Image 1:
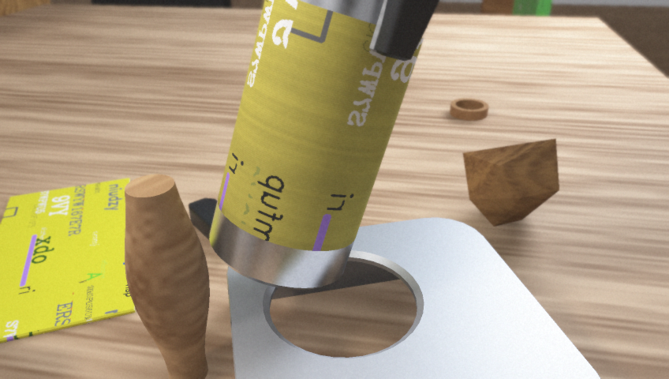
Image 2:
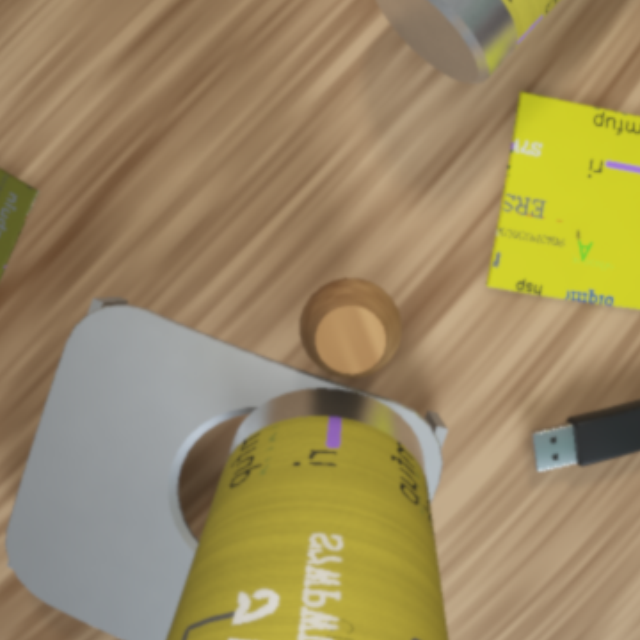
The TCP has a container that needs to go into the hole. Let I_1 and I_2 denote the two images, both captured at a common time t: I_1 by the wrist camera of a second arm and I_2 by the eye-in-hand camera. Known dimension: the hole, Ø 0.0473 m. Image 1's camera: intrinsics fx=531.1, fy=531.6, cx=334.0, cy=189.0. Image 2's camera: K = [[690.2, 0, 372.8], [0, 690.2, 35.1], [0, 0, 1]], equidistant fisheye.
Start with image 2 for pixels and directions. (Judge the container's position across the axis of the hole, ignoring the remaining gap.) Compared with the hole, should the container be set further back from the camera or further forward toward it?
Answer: Further back
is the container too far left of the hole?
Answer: no
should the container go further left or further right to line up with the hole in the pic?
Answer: further left
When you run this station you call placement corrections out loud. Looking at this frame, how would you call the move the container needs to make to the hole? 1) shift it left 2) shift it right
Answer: 1
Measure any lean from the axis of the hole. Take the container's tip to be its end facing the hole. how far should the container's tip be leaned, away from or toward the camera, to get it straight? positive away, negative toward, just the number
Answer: +19°
